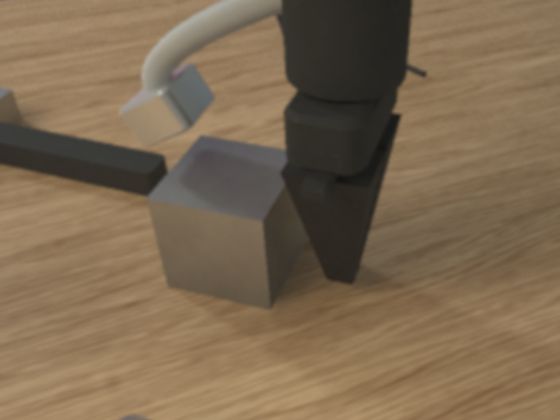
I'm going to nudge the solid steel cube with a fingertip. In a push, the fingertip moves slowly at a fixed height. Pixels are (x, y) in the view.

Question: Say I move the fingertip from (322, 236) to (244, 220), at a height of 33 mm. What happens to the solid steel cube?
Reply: It slides along with almost no turn.
